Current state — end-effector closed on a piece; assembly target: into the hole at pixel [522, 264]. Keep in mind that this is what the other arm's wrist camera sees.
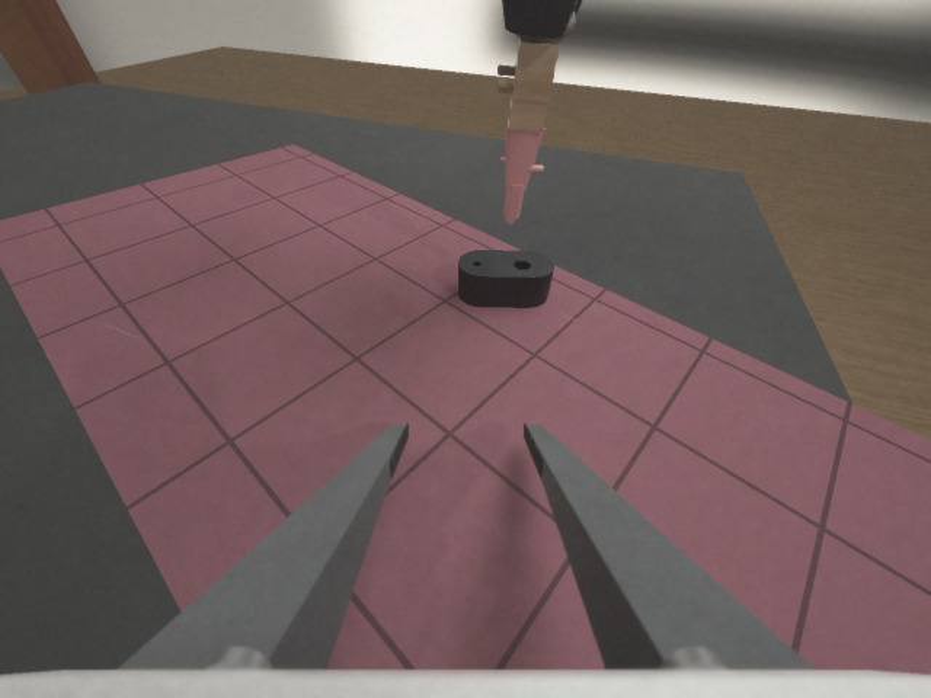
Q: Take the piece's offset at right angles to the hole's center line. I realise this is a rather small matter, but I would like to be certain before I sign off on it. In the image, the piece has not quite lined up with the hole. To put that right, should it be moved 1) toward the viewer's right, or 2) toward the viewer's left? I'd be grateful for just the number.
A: 1

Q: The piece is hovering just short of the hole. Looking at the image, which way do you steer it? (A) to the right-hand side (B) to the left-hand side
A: A

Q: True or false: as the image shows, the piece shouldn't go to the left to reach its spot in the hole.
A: True

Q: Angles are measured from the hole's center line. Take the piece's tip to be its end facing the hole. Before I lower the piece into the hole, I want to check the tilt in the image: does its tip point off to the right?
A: No

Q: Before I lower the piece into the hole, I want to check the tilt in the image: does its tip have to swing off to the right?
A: Yes

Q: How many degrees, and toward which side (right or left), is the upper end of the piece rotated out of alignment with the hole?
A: 2° to the right
